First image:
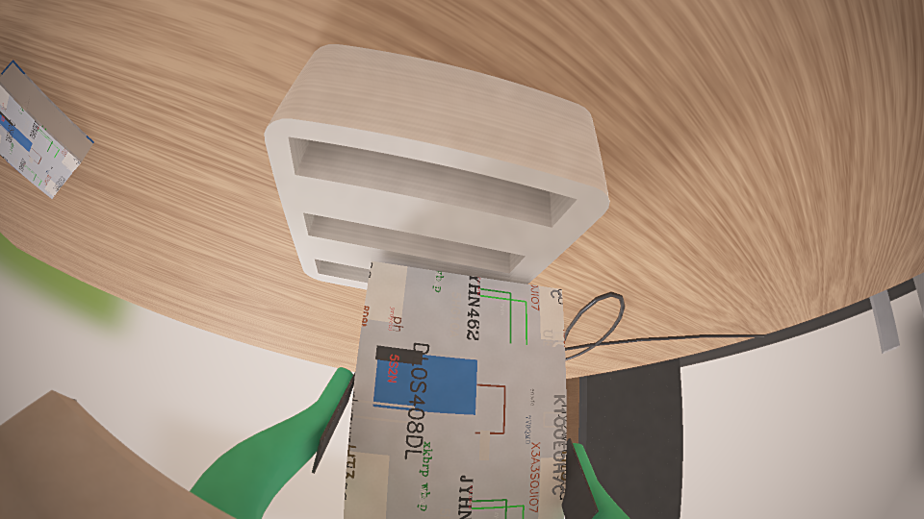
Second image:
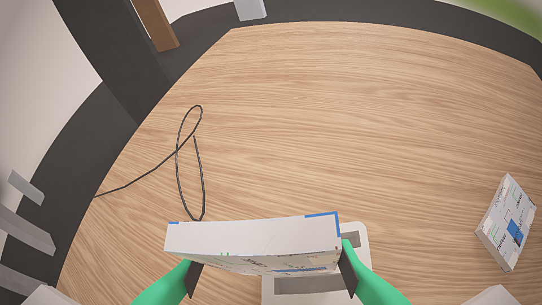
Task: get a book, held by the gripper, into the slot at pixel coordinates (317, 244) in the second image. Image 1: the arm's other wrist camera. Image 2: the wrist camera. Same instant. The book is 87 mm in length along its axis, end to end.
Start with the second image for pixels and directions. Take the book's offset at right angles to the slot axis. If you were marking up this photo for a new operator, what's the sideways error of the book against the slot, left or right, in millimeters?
Left, 19.7 mm

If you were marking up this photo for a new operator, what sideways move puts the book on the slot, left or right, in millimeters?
Right, 19.7 mm

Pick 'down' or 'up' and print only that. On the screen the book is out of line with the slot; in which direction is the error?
down

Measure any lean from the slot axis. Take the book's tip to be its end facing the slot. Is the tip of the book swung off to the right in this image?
Yes.

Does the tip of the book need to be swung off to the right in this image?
No.

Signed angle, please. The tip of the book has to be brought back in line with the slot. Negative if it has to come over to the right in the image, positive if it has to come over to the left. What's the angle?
2.0°
